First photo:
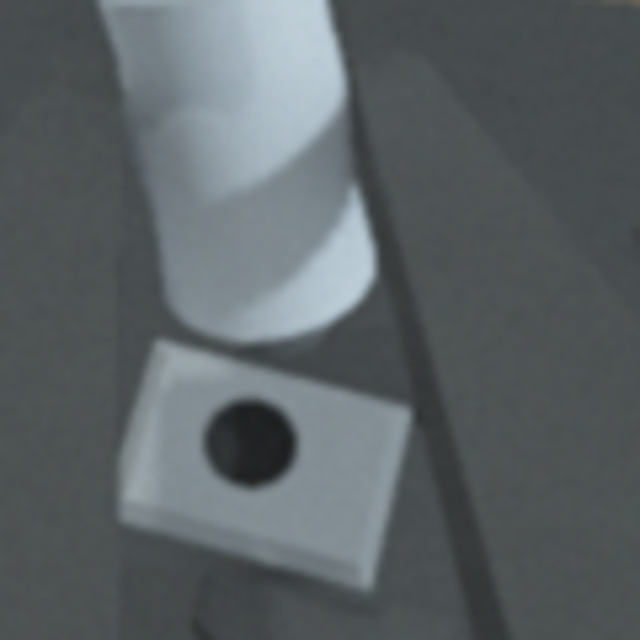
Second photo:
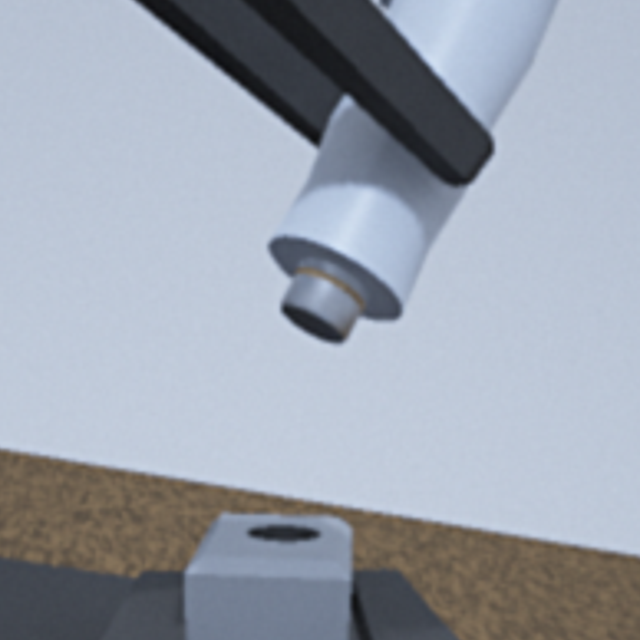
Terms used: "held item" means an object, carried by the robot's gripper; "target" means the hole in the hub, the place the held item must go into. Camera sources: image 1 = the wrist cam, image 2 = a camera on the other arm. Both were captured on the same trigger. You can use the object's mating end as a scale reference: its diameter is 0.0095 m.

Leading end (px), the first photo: x=279, y=326
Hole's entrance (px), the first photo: x=250, y=442
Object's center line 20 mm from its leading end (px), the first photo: x=243, y=141
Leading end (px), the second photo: x=312, y=325
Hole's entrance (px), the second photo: x=284, y=533
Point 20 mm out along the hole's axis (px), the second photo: x=289, y=376
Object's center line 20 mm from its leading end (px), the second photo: x=388, y=176
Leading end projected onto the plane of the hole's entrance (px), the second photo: x=303, y=534
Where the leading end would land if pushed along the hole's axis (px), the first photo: x=262, y=420
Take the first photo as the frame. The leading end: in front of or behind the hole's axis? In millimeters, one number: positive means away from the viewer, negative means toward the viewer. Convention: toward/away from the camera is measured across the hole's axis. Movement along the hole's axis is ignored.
3
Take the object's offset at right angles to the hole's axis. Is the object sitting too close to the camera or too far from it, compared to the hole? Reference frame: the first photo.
Too far
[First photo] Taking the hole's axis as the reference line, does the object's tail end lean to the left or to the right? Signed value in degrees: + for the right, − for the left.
-17
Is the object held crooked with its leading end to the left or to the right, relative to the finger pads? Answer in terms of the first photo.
Right
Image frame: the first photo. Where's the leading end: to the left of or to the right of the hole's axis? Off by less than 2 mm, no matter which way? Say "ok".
ok
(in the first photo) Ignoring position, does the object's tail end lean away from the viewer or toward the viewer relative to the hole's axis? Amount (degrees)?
28° away
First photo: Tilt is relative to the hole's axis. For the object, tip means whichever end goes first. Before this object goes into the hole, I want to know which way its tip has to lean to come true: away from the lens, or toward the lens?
Away from the lens
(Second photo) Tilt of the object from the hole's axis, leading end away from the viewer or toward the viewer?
Toward
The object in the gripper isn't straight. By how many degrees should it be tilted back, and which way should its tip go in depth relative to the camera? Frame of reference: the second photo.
20°, tip away from the camera
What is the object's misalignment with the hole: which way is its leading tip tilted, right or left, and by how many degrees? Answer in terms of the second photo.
Left, 26 degrees
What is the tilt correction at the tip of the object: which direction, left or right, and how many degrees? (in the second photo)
Right, 26°
